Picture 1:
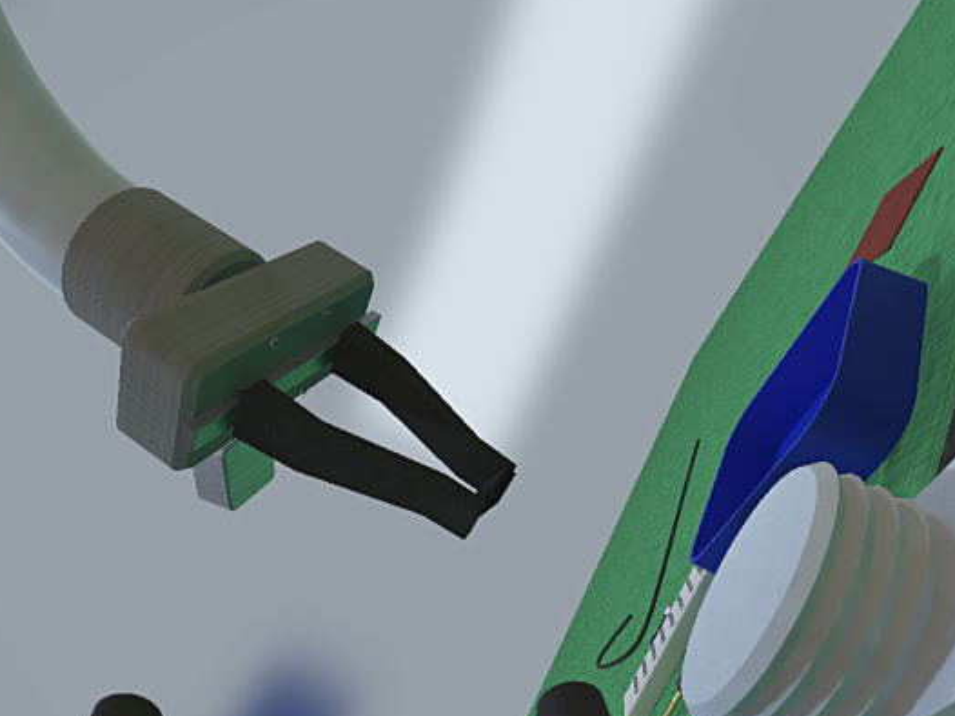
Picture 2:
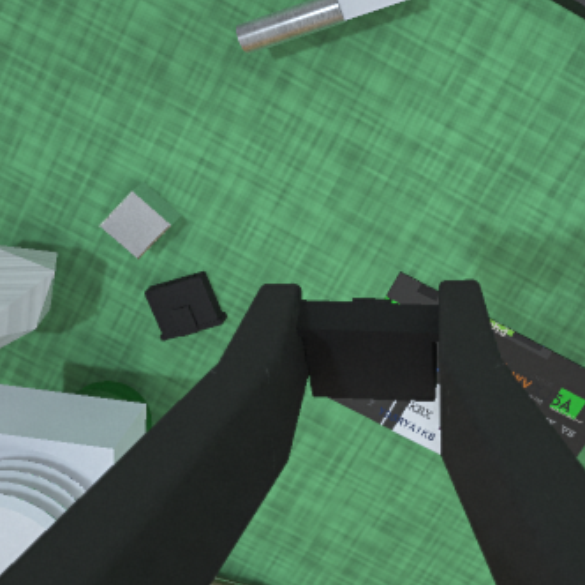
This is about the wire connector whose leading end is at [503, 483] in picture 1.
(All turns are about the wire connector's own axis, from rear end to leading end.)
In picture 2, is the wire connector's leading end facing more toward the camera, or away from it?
away
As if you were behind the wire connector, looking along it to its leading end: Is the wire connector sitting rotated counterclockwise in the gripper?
no
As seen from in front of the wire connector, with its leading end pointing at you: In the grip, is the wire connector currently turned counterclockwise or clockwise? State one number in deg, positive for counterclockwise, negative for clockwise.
4.4
